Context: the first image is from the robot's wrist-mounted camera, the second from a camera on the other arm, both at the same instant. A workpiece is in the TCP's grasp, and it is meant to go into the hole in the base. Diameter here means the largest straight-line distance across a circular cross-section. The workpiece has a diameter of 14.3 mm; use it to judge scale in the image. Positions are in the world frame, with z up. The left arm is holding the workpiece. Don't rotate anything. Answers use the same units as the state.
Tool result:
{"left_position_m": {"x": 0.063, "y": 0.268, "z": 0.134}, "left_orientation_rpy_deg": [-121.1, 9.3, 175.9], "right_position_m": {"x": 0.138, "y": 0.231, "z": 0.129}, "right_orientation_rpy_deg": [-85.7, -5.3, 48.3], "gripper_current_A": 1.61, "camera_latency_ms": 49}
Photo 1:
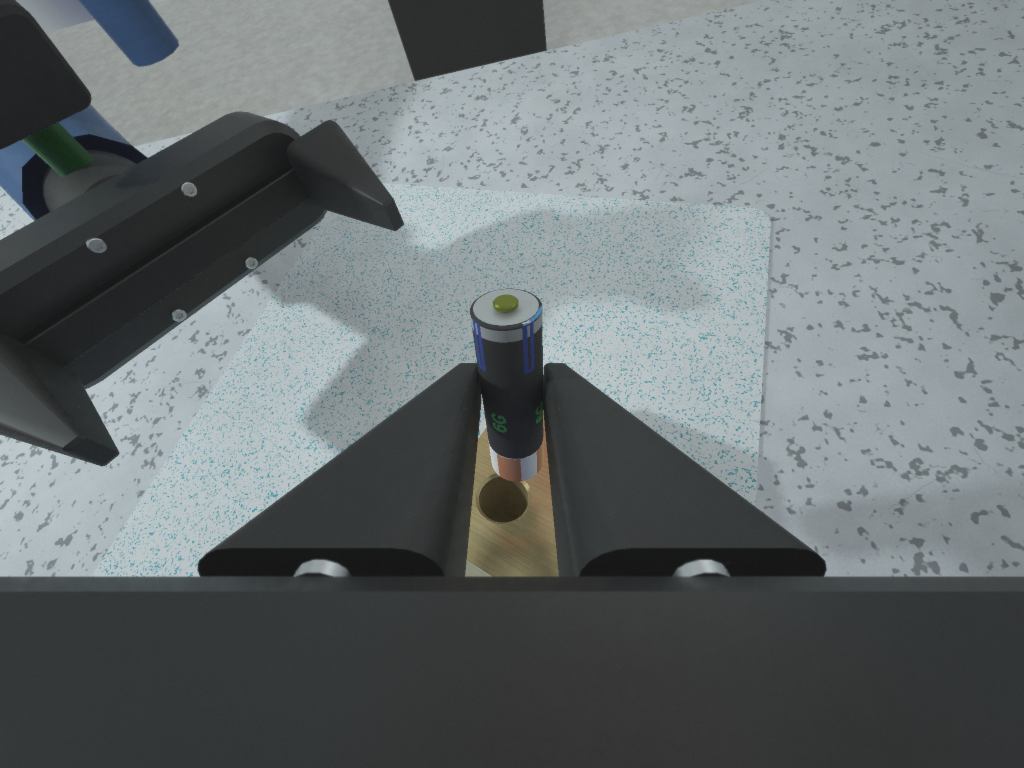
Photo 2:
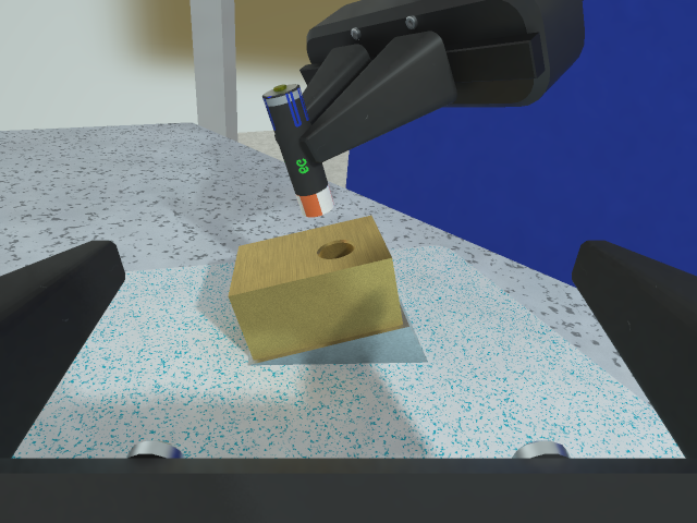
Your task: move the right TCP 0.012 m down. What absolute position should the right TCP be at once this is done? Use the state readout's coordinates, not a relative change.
{"x": 0.138, "y": 0.231, "z": 0.117}
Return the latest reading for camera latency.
49 ms
